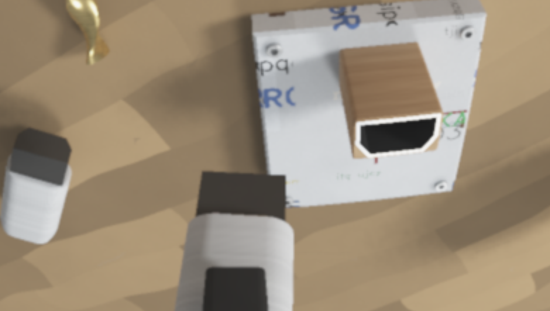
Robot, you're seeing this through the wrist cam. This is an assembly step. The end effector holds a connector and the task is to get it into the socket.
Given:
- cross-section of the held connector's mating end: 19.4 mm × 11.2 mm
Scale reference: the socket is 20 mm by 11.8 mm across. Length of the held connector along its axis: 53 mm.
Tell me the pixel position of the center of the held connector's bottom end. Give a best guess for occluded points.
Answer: (243, 187)
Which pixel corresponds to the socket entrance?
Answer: (397, 136)
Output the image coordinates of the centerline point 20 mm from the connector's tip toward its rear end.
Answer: (238, 257)
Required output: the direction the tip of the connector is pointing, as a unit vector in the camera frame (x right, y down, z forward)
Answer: [0.07, -0.55, 0.83]
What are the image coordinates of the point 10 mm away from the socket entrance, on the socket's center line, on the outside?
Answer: (405, 166)
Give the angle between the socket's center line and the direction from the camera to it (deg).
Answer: 48 degrees
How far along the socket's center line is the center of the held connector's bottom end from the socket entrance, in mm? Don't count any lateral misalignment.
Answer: 14 mm
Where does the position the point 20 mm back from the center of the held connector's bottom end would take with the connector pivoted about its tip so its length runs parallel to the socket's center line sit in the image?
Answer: (244, 258)
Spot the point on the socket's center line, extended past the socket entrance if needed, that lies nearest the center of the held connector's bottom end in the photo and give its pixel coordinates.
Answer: (408, 178)
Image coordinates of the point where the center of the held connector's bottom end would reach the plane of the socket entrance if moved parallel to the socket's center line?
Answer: (243, 145)
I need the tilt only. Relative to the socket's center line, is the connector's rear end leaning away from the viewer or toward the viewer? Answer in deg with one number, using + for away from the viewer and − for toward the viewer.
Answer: -2
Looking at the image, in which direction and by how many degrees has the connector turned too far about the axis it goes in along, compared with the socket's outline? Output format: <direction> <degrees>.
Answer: clockwise 6
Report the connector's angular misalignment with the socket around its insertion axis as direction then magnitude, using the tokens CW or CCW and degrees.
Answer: CW 6
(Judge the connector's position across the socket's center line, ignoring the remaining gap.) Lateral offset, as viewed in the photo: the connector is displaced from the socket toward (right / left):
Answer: Left
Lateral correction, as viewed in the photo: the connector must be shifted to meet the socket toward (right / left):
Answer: Right
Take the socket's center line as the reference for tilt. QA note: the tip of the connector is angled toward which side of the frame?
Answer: Right
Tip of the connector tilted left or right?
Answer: Right
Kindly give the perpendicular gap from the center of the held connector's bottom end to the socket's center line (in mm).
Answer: 39 mm
